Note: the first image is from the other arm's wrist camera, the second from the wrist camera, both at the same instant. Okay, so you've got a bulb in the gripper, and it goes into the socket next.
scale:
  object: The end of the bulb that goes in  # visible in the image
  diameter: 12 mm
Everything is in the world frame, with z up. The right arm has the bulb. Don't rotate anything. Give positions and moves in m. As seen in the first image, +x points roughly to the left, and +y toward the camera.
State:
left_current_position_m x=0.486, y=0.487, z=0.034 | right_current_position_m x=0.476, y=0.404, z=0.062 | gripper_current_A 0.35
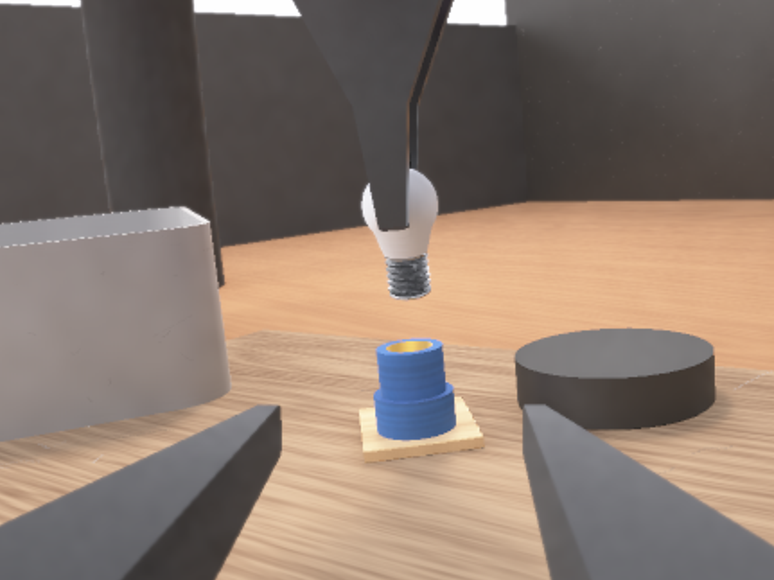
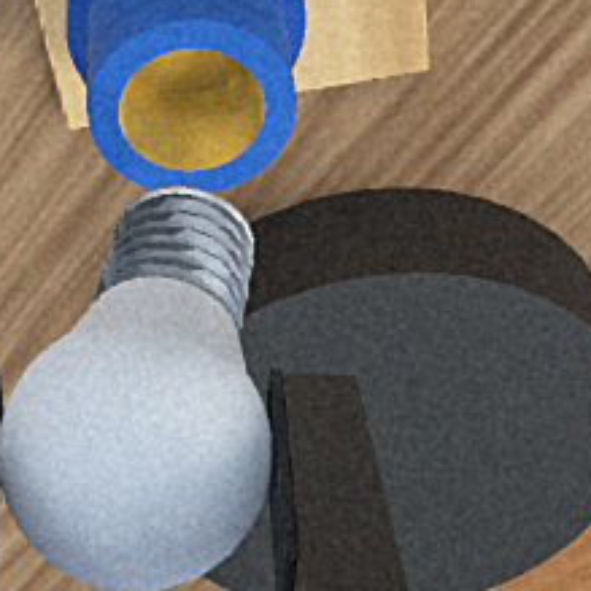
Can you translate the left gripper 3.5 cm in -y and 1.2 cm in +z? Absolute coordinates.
x=0.486, y=0.452, z=0.046
